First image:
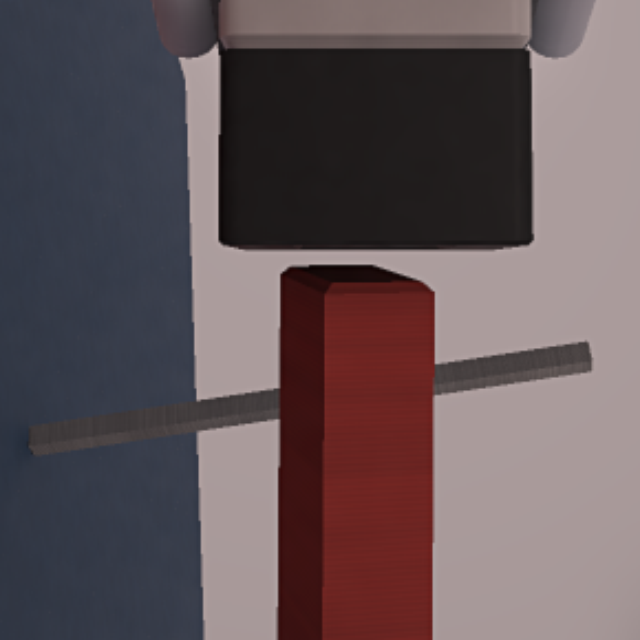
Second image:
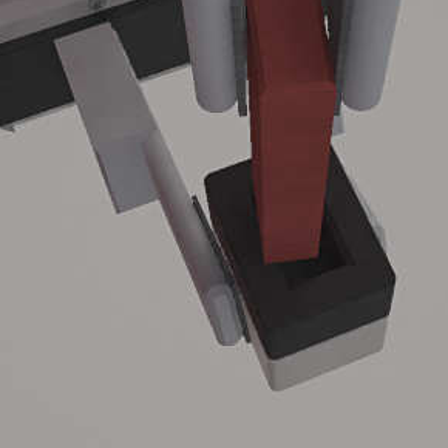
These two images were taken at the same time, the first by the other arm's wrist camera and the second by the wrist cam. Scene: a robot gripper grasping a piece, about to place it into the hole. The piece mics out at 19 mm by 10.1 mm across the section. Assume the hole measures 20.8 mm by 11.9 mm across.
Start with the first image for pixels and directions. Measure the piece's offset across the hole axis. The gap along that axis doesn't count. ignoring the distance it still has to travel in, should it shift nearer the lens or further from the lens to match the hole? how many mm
further from the lens, 2.2 mm

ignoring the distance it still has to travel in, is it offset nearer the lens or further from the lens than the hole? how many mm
nearer the lens, 2.2 mm

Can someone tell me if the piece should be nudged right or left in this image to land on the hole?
It should be nudged right.

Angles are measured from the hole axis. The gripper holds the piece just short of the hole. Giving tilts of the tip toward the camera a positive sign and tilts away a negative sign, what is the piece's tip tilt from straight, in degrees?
+5°

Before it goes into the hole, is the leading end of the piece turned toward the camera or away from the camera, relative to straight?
toward

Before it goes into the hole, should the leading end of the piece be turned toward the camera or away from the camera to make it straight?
away
